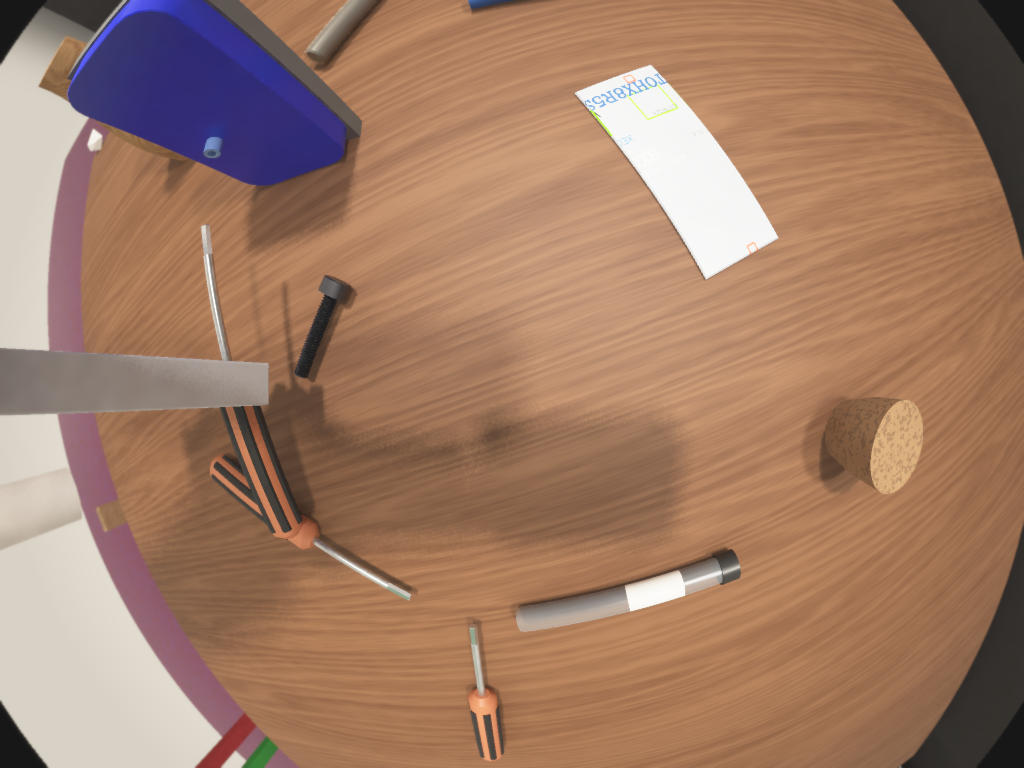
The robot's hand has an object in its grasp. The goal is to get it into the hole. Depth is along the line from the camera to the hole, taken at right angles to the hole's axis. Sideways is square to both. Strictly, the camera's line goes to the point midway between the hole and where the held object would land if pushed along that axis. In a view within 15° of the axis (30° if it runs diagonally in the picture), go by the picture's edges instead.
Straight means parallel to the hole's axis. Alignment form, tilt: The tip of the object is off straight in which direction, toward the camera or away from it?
The tip is off straight by 4° toward the camera.

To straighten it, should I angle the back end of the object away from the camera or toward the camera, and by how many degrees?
Toward the camera, 4 degrees

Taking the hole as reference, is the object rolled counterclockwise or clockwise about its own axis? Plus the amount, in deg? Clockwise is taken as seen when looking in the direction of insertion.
Unclear from this view: probably between 3° clockwise and 46° counterclockwise. A closer look or another angle would help.

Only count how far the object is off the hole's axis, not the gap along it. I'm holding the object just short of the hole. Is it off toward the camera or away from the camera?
It's off toward the camera.

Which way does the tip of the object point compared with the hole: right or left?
Left

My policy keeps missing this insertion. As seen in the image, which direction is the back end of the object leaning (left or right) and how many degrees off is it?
Right, 12 degrees
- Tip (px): (205, 225)
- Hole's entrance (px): (211, 153)
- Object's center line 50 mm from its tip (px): (231, 375)
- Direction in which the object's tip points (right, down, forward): [-0.14, -0.95, -0.28]
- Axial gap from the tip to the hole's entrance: 2.93 cm
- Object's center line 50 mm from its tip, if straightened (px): (202, 383)
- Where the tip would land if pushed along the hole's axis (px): (219, 147)
